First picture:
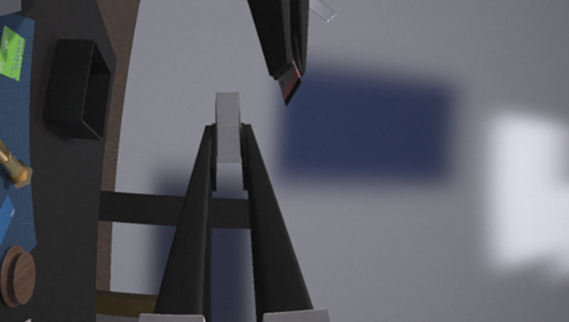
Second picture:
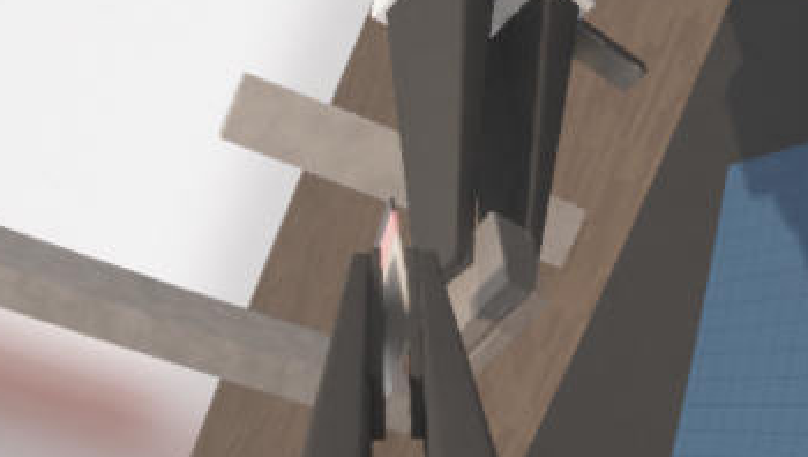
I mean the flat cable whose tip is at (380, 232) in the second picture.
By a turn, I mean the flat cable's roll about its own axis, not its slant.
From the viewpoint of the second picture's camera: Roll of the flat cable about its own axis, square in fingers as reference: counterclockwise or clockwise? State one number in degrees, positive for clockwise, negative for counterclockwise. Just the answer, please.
+15

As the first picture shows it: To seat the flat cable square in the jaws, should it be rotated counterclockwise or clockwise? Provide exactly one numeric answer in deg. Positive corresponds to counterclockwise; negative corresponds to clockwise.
-15

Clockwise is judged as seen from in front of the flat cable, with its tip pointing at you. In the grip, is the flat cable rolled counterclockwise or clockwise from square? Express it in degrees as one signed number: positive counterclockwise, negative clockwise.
+15

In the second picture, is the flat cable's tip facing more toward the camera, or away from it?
away
